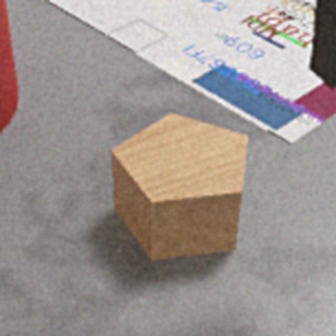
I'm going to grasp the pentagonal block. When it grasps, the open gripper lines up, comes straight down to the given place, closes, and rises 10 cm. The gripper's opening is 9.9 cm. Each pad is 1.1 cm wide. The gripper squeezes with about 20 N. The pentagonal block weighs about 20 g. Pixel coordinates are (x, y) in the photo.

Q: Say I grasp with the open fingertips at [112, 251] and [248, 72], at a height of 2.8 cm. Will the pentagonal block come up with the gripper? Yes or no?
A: No
